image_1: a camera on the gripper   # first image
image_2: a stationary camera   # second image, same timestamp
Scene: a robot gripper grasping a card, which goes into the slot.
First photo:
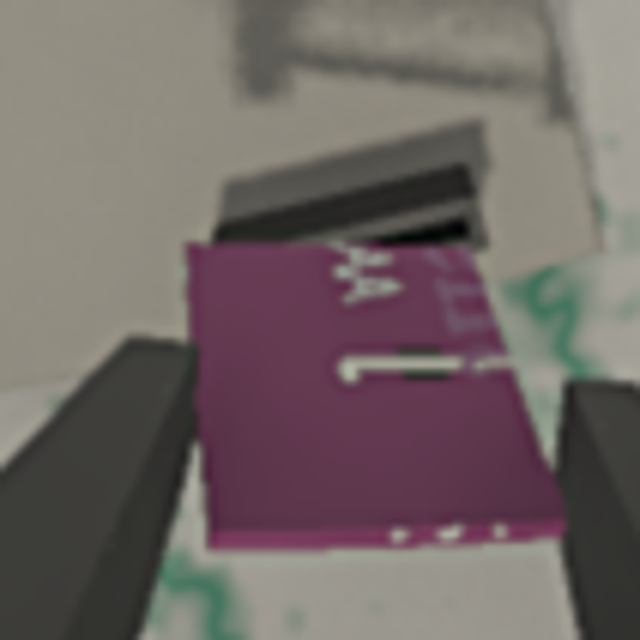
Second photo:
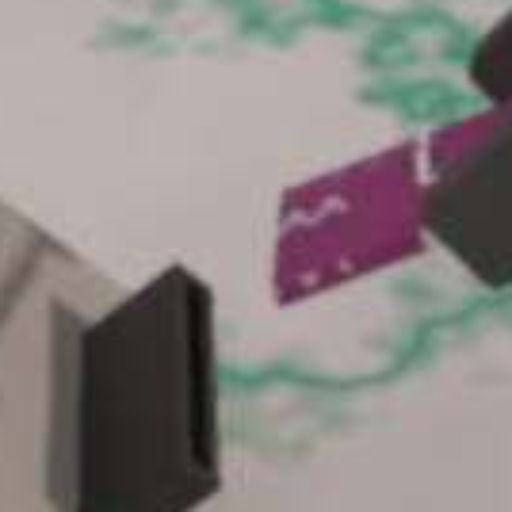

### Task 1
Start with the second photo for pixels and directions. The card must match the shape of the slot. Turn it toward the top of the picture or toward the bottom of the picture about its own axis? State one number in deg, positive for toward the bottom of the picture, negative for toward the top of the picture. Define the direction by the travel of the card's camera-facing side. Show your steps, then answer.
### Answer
Across its leading end, its midline runs from (274, 238) to (283, 257)
Matched to the slot, that would run from (275, 240) to (283, 255)
So it's rolled about 20° toward the top of the picture
=> 20
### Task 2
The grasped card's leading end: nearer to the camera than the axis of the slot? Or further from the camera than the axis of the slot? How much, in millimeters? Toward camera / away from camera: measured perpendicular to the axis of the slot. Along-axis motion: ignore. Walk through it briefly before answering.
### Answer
The second photo: leading end at (279, 247), slot at (197, 371)
The first photo: leading end at (328, 254), slot at (345, 257)
Let g be the gap along the axis, d the offset away from the second photo's camera, and s the offset downward in the second photo
s ≈ -4.7 mm
In the second photo it looks 12.9 mm out along the axis: 0.87 g + 0.49 d = 12.9
In the first photo it looks -1.4 mm across the axis (right is positive): 0.94 d - 0.33 s = -1.4
Solving: g = 16.6 mm, d = -3.1 mm
=> 3.1 mm nearer
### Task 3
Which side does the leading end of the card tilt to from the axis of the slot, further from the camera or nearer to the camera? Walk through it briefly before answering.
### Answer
If it were straight, the card would be seen about 64° from end-on
It's seen about 79° from end-on
Its tail end leans 79 - 64 = 15° further from the camera, so its leading end points nearer to the camera
=> nearer
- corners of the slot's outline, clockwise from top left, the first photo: (217, 273), (467, 213), (473, 238), (225, 298)
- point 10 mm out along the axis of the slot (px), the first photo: (344, 291)
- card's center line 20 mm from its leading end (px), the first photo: (364, 418)
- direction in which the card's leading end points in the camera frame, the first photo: [-0.17, -0.42, 0.89]
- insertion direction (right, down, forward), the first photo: [-0.03, -0.10, 0.99]
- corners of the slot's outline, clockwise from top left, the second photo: (185, 277), (203, 290), (209, 472), (190, 459)
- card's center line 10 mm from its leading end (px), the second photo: (376, 209)
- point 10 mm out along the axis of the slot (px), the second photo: (270, 316)
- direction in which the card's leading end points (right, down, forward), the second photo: [-0.91, 0.39, 0.14]
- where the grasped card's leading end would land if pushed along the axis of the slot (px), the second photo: (155, 340)
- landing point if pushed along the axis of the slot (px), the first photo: (331, 201)
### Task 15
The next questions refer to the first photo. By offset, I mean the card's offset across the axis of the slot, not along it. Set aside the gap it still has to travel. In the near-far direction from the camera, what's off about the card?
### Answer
It's too near the camera.
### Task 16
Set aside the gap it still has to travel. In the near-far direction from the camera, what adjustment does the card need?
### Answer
Move it farther from the camera.
